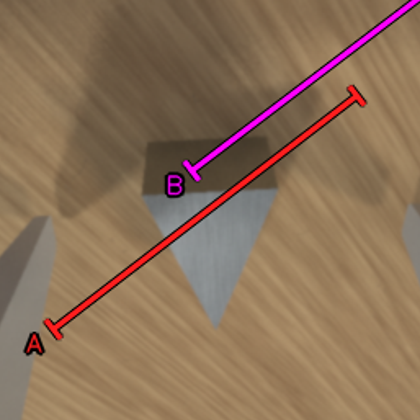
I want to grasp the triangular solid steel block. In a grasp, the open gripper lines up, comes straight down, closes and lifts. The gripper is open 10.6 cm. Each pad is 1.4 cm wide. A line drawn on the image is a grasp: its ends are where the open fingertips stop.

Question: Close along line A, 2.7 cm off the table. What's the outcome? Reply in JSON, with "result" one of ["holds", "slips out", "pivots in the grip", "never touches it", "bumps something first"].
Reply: {"result": "never touches it"}
